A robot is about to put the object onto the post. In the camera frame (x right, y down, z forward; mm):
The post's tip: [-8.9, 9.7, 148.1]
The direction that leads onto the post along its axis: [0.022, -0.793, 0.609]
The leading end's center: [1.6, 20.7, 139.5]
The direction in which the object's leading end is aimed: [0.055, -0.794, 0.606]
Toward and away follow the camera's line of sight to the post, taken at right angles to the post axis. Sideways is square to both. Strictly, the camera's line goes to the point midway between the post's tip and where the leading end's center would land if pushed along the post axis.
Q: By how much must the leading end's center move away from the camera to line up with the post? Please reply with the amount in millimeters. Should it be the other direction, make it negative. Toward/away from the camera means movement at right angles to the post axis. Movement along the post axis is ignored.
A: 1
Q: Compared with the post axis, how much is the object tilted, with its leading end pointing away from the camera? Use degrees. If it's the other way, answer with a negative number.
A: 0
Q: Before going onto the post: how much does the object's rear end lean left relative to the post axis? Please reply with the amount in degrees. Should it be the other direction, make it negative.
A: 2
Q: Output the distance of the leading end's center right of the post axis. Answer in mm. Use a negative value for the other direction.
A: 11
